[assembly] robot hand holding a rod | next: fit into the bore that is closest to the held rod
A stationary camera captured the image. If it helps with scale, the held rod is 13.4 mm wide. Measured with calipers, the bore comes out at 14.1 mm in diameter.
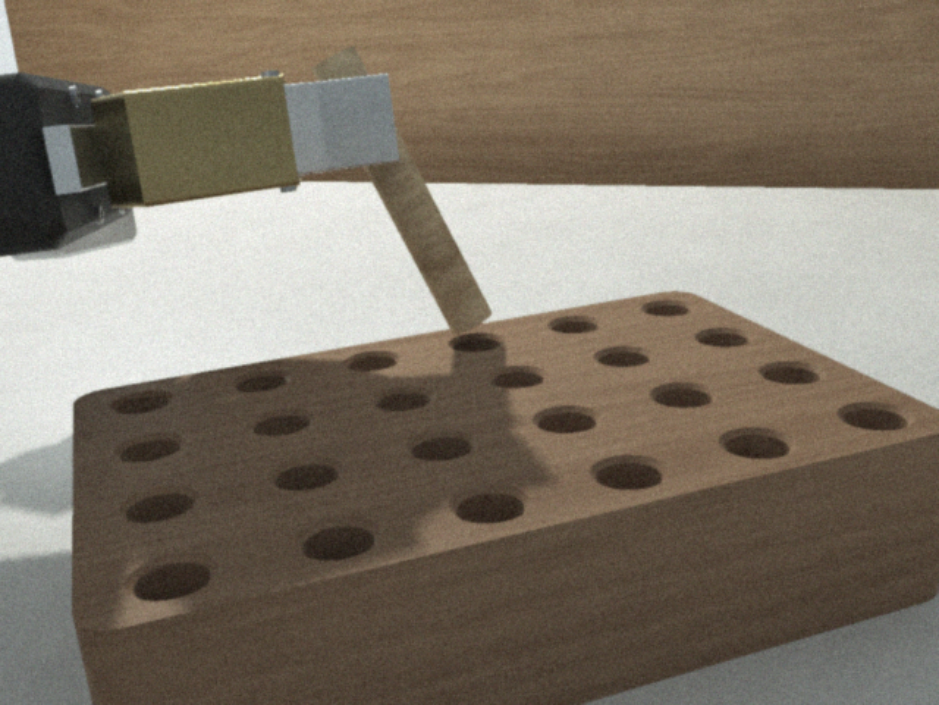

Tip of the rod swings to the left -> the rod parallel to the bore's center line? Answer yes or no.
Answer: Yes
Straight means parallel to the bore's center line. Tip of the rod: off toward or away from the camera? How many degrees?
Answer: Toward, 4°
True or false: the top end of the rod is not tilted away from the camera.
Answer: False
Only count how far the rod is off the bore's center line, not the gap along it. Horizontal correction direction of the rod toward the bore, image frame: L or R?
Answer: R
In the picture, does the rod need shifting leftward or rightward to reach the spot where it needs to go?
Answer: It needs shifting rightward.
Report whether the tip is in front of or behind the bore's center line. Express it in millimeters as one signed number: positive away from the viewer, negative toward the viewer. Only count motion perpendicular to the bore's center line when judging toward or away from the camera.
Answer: 4.9
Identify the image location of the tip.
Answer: (472, 322)
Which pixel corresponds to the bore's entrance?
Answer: (476, 342)
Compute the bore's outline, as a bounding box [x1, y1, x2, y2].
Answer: [452, 334, 500, 350]
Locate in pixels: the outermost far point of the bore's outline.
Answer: (476, 334)
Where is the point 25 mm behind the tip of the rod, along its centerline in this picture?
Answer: (433, 248)
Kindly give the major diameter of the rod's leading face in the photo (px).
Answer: 45
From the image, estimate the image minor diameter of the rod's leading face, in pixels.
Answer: 10
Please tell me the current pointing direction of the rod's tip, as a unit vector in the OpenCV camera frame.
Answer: [0.45, 0.85, 0.25]
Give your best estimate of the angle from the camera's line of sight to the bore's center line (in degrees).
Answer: 71
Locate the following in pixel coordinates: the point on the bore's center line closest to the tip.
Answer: (475, 327)
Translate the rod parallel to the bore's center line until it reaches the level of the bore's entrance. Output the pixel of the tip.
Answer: (473, 336)
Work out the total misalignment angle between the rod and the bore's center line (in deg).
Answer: 24
